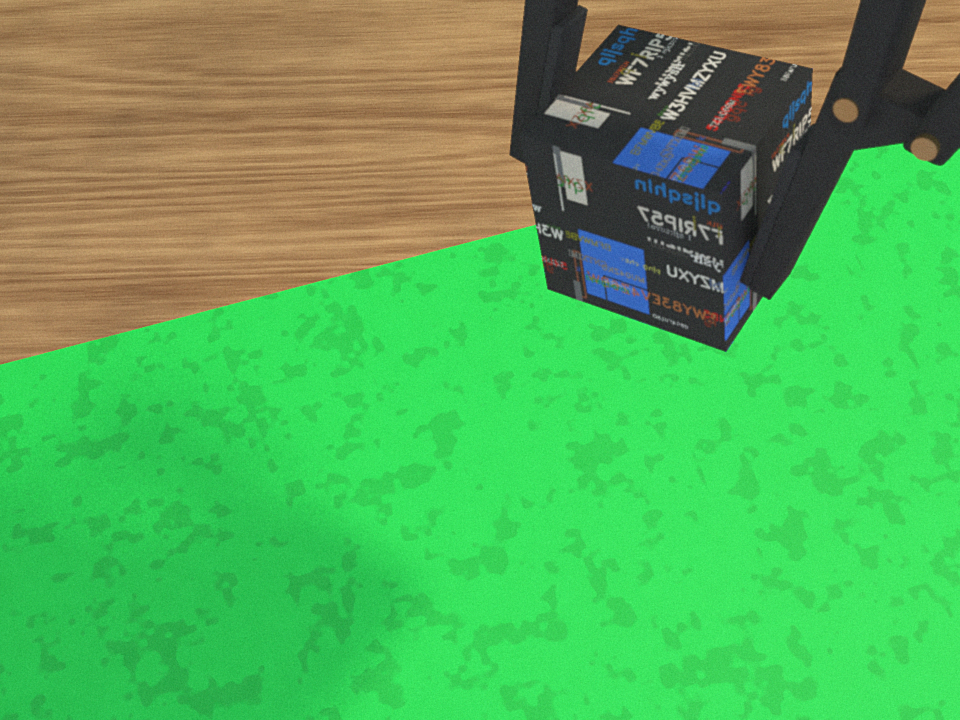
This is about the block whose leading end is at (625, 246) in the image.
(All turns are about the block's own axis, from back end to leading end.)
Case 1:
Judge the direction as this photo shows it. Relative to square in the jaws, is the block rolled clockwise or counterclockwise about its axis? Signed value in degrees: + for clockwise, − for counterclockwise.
-14
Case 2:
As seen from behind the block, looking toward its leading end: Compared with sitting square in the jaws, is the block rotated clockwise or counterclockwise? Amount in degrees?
Clockwise, 14°
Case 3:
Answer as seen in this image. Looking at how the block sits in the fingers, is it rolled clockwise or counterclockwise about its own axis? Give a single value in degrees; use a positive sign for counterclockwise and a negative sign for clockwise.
14
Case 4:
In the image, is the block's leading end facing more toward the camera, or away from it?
Toward
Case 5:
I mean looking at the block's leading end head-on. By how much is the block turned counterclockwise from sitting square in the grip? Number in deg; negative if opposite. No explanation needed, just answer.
14
